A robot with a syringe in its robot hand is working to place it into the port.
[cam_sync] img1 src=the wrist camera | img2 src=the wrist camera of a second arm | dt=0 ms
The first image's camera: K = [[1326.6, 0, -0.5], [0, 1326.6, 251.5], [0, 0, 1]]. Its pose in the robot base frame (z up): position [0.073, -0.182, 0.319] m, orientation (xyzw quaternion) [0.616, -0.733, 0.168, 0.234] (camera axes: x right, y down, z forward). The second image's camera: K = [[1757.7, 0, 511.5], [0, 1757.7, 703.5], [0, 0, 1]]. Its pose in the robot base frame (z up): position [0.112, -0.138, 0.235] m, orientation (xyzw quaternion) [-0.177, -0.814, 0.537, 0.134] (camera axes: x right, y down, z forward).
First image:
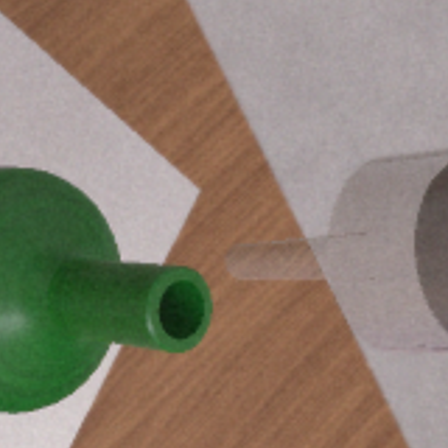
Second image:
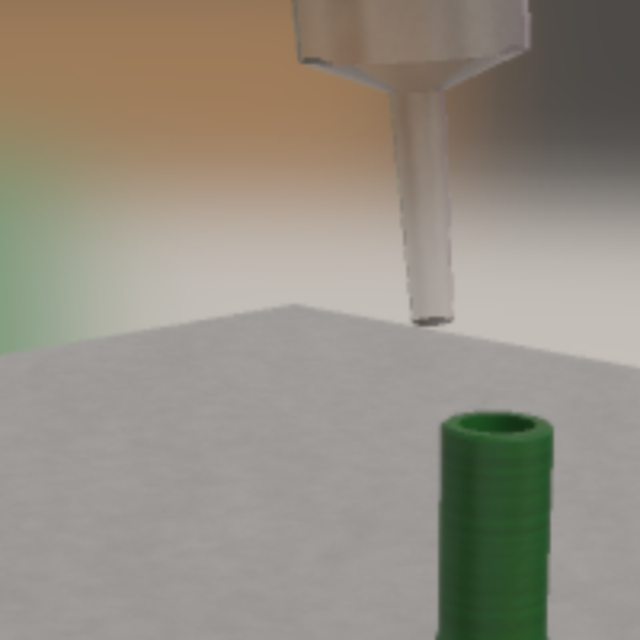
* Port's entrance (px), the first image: (181, 309)
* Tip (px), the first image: (237, 261)
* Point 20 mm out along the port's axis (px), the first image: (300, 323)
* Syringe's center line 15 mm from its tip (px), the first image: (334, 256)
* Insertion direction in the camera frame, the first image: [-0.55, -0.04, 0.83]
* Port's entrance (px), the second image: (497, 423)
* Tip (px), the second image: (432, 321)
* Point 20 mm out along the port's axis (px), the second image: (502, 208)
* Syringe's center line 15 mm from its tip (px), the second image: (421, 152)
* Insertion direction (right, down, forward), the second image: [-0.03, 0.92, 0.39]
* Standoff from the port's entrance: 9.9 mm
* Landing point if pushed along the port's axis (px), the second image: (431, 426)
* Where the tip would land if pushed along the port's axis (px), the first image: (181, 257)

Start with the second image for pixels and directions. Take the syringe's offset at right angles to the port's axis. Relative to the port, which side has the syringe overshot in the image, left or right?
Left

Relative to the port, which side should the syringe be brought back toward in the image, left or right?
Right

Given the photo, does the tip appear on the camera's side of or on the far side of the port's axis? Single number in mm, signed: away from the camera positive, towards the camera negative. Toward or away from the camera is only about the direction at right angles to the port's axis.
-1.8

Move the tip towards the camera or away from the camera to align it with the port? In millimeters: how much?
1.8 mm away

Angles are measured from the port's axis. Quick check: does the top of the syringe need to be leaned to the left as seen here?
No.

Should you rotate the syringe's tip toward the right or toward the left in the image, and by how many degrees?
Toward the left, 5°

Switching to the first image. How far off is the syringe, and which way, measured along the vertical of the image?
6.5 mm toward the top

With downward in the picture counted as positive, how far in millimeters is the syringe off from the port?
-6.5 mm
